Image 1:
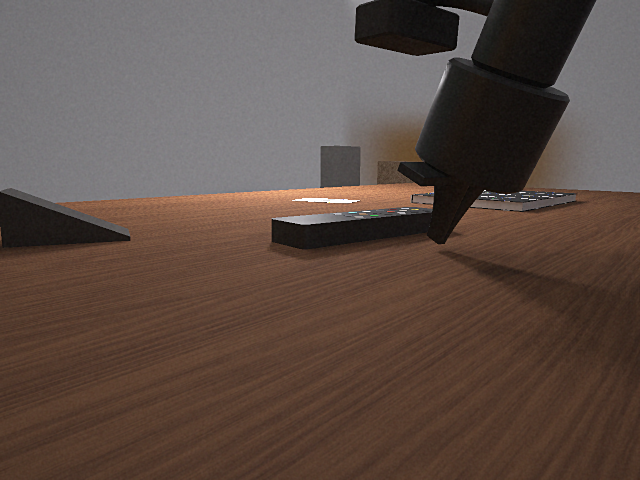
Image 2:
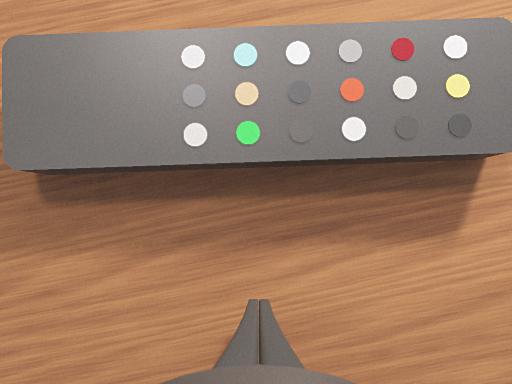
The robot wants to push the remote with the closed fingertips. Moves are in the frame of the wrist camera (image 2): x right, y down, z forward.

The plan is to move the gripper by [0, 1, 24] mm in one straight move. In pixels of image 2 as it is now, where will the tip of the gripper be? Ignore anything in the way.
[258, 296]

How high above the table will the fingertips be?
-18 mm

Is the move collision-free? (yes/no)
no

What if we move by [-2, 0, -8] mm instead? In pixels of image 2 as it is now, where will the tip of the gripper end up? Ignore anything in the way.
[252, 321]
